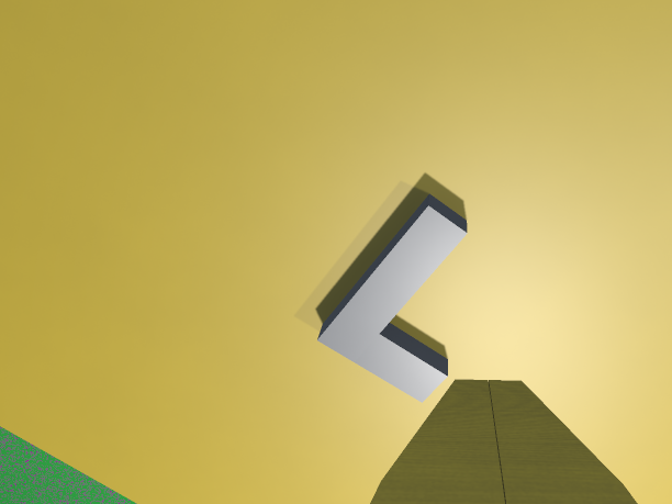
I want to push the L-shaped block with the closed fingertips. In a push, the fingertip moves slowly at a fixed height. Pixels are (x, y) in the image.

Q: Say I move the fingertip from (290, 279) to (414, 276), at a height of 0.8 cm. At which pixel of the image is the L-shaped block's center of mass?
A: (394, 308)

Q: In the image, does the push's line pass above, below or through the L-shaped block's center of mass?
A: Above it

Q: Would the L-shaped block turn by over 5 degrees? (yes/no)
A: yes
